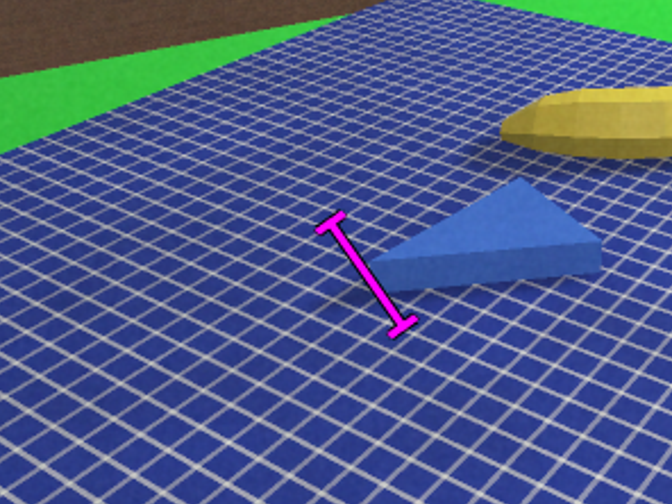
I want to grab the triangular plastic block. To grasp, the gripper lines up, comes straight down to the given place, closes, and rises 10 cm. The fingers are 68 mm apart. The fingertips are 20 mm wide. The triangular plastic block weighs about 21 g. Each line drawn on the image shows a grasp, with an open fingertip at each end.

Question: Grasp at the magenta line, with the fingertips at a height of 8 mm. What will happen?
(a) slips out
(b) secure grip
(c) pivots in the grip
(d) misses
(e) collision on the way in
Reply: b
